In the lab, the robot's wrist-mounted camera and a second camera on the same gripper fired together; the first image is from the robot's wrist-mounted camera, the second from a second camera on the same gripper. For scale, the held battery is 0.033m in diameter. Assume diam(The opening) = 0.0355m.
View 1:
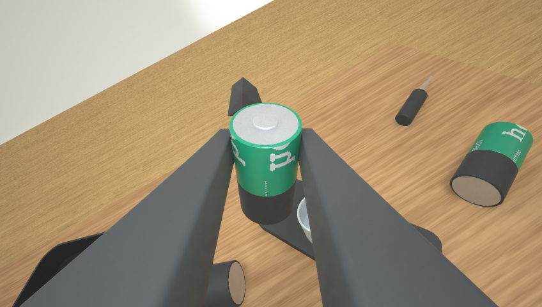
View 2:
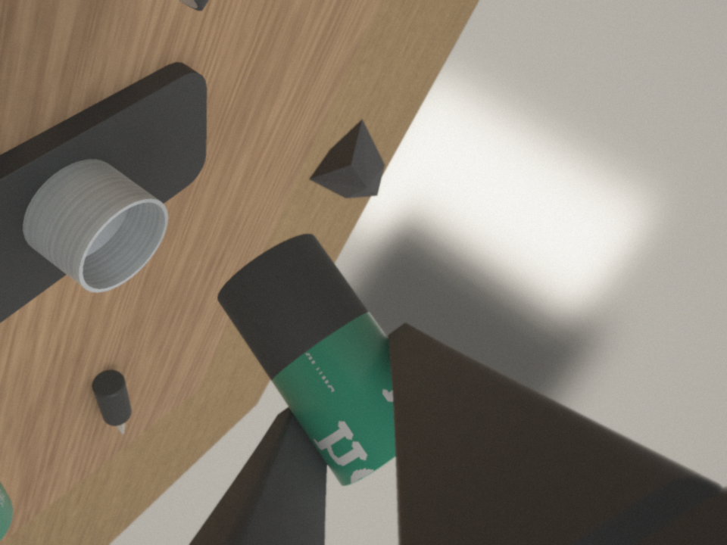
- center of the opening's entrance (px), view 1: (320, 210)
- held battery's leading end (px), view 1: (267, 201)
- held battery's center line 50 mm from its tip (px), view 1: (266, 140)
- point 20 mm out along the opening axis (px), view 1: (315, 195)
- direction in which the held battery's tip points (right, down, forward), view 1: [0.00, 0.71, 0.70]
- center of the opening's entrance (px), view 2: (126, 246)
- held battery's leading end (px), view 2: (266, 267)
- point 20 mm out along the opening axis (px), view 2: (170, 279)
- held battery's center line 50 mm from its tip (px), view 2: (367, 414)
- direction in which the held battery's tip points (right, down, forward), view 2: [-0.58, -0.80, 0.14]
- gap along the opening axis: 51.7 mm
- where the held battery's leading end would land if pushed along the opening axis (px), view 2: (132, 171)
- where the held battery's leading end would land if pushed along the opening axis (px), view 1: (291, 240)

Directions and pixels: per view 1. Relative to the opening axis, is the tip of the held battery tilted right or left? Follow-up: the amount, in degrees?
left, 18 deg

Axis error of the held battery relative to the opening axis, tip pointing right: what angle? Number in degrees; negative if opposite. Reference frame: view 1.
-18

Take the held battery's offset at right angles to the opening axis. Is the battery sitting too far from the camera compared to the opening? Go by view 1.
No

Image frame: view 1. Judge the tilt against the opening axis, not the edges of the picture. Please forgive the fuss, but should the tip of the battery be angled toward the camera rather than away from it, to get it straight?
Yes

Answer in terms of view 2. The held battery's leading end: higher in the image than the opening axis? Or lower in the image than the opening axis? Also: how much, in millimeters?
higher, 20.3 mm

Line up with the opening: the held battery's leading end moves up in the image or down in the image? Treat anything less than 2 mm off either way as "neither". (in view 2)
down
